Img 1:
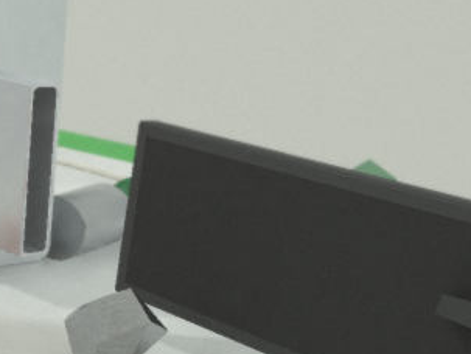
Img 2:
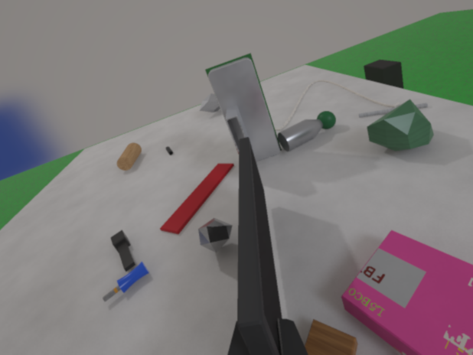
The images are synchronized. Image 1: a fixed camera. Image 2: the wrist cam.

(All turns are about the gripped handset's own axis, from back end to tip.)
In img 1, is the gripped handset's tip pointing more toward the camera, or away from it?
away
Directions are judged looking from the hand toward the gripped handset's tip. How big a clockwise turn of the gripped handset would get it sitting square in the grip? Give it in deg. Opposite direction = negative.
15
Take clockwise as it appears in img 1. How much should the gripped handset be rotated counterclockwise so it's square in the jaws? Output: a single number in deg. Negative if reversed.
-15
